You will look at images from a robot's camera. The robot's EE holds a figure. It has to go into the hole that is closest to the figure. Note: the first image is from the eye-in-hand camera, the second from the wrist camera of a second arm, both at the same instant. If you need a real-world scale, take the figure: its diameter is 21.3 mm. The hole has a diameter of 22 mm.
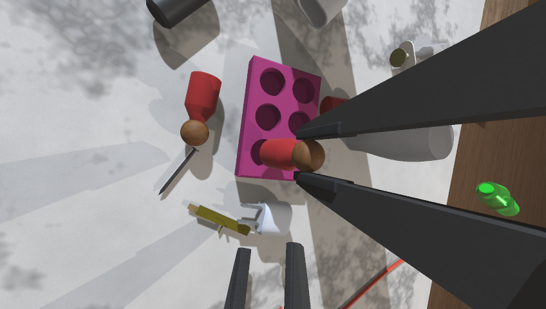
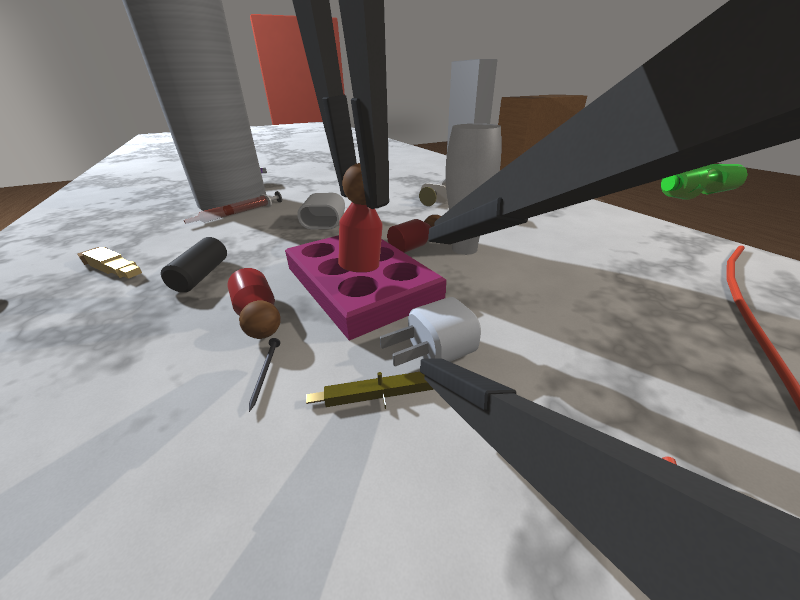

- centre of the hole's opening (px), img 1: [264, 152]
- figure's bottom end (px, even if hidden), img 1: [272, 153]
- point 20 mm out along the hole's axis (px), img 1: [273, 153]
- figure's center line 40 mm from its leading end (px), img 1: [307, 156]
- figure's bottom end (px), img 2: [359, 264]
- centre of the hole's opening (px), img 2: [358, 285]
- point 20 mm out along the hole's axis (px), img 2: [354, 252]
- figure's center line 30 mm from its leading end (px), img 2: [361, 207]
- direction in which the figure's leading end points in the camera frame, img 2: [-0.11, 0.87, 0.47]
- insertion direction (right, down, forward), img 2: [0.02, 0.83, 0.55]
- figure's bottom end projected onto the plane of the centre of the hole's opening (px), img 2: [361, 284]
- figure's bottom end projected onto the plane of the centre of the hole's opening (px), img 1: [266, 153]
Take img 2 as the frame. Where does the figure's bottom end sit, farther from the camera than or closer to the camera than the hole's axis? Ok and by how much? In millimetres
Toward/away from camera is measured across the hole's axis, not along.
farther, 0.9 mm
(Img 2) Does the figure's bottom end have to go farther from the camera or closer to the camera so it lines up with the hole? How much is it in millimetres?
closer, 0.9 mm
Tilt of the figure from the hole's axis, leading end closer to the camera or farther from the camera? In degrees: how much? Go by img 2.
closer, 4°
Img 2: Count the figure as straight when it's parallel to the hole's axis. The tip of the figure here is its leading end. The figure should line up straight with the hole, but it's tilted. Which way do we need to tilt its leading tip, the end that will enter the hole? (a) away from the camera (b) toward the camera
a
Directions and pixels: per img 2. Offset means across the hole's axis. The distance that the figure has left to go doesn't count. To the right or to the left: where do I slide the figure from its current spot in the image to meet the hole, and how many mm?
To the left, 1.5 mm
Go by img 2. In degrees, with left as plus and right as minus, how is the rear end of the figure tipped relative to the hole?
-8°
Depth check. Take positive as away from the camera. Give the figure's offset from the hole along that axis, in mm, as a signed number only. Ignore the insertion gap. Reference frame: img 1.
+1.8
